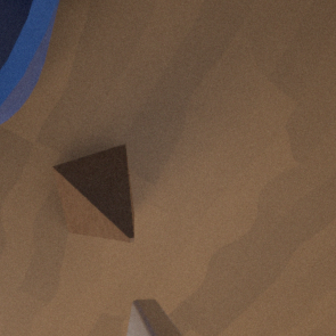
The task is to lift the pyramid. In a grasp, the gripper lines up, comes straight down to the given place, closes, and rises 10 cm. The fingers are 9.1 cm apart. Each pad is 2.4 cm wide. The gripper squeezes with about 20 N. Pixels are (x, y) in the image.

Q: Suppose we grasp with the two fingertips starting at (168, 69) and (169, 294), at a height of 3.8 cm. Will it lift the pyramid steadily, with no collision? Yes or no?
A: No
